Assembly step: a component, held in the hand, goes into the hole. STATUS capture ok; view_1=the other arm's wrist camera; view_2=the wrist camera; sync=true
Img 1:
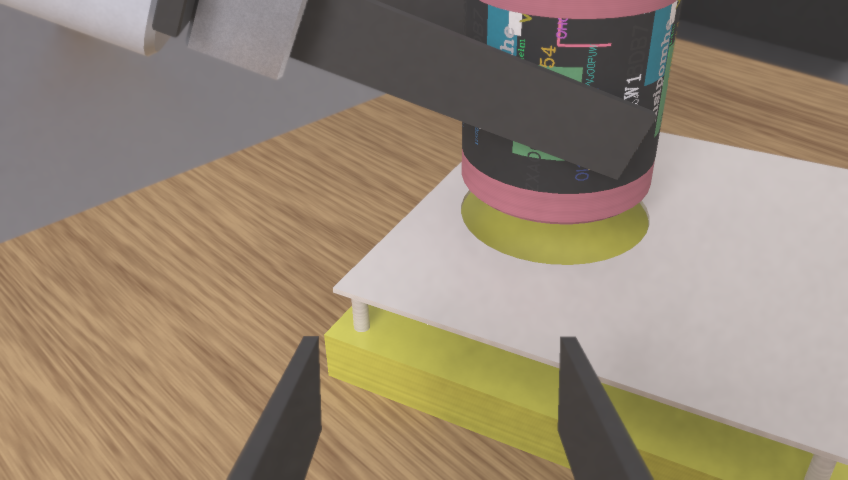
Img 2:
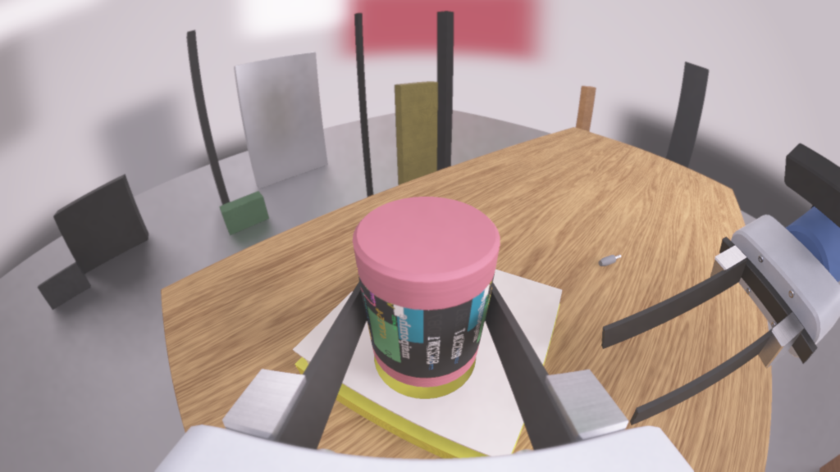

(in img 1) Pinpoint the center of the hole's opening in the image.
(553, 210)

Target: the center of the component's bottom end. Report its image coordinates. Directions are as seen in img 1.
(554, 176)

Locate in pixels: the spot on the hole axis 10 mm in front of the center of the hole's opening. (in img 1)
(556, 184)

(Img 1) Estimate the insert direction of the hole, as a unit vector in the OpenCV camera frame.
[0.02, 0.83, 0.56]

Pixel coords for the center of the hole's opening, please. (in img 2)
(425, 353)

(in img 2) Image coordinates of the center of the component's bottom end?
(425, 342)

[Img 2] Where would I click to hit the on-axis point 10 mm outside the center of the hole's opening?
(425, 344)

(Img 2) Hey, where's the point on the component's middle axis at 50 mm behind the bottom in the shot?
(426, 279)

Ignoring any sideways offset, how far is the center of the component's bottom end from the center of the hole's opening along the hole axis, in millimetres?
13.0 mm

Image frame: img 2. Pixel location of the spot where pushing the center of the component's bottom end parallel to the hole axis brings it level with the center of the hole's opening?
(425, 354)

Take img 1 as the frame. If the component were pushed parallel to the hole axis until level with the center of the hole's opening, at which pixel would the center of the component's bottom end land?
(551, 210)
